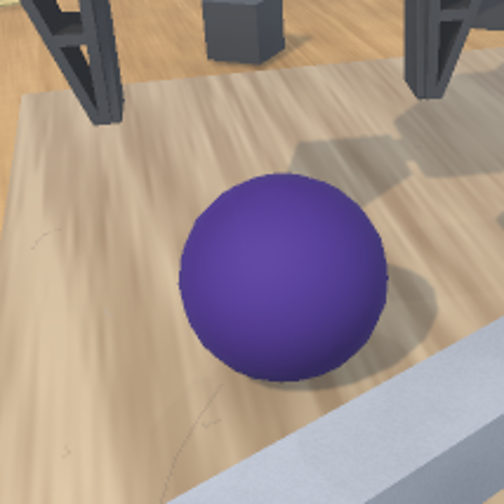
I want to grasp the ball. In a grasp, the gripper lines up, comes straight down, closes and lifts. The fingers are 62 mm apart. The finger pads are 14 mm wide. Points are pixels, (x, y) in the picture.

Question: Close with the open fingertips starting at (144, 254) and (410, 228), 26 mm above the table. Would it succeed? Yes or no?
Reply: Yes
